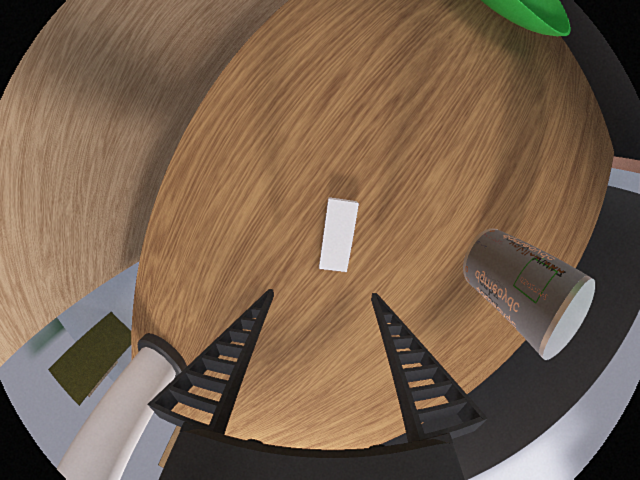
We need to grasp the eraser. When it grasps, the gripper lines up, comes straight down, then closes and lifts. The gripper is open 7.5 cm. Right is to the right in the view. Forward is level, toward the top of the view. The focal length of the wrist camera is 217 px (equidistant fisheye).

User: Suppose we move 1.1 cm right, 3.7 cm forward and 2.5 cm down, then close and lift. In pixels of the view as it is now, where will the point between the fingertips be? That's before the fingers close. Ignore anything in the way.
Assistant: (336, 239)

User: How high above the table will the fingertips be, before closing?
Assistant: 0.8 cm

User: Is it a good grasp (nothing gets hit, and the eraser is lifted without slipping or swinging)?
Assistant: Yes

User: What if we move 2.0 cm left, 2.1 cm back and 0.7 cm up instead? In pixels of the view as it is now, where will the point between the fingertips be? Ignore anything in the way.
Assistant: (296, 322)

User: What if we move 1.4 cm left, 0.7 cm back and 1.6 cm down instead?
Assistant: (306, 292)

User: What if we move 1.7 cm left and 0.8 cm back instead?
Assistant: (301, 303)

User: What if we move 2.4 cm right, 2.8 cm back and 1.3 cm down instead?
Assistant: (350, 314)
